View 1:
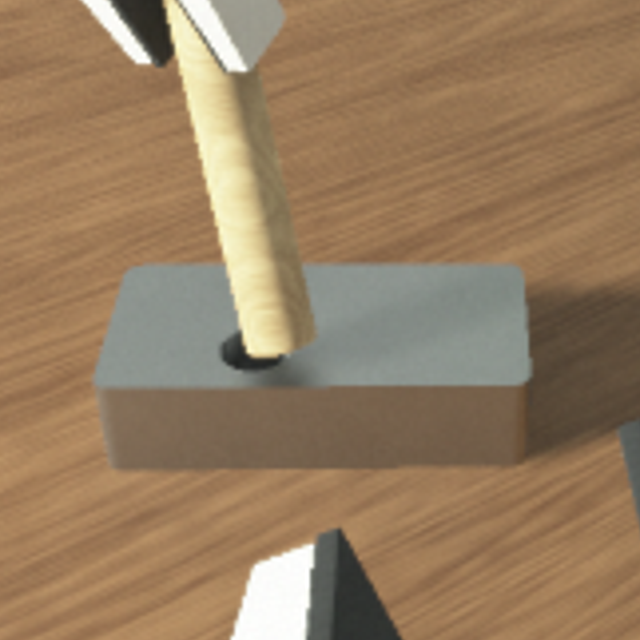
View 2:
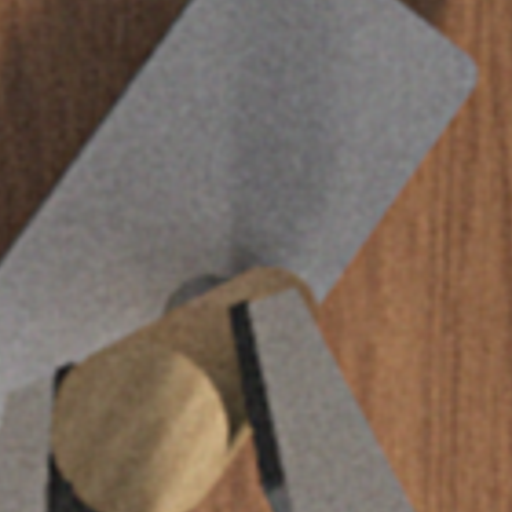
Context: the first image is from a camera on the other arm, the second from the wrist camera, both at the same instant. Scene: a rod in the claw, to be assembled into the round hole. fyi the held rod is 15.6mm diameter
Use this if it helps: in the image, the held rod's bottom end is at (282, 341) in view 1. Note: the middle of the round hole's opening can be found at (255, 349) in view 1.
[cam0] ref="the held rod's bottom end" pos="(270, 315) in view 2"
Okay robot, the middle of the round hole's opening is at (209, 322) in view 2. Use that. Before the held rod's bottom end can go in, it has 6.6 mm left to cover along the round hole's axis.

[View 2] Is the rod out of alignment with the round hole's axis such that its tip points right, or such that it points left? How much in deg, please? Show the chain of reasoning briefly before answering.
Tip at (270, 315)
50 mm back along its center line: (213, 365)
If it were straight, that would be at (358, 381)
The difference has a component of 140.6 px left
At about 8.46 px/mm, that's 140.6 / 8.46 = 16.6 mm
Its back end leans asin(16.6 / 50) = 19° that way, so its tip points right
So: 19 deg right
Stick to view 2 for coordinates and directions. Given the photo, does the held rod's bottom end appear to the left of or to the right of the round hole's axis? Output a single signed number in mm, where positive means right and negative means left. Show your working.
Tip at (270, 315), round hole at (209, 322)
Gap along the axis ≈ 6.6 mm
Pushed straight in, it lands at (262, 309)
Its miss has a component of 52.9 px right
Scale that way ≈ 6.01 px/mm
Offset = 52.9 / 6.01 = 8.8 mm
So: +8.8
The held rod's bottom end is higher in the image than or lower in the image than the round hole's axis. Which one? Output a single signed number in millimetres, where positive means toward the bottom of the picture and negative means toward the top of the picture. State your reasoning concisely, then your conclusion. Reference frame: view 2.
Tip at (270, 315), round hole at (209, 322)
Gap along the axis ≈ 6.6 mm
Pushed straight in, it lands at (262, 309)
Its miss has a component of 12.8 px toward the top of the picture
Scale that way ≈ 6.06 px/mm
Offset = 12.8 / 6.06 = 2.1 mm
So: -2.1
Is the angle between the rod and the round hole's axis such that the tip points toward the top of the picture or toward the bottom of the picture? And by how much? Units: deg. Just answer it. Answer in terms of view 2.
2 deg down
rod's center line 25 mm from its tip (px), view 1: (257, 233)
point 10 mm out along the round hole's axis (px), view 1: (251, 313)
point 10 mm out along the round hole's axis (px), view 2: (219, 333)
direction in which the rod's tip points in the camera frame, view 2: [0.21, 0.00, 0.98]
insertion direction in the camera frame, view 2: [-0.13, -0.04, 0.99]
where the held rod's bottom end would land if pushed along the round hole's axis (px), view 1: (284, 365)
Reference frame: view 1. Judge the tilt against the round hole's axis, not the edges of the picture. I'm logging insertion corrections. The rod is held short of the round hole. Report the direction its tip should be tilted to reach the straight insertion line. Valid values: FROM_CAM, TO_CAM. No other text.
FROM_CAM
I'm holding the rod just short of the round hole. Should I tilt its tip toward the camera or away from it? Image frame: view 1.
Away from the camera.
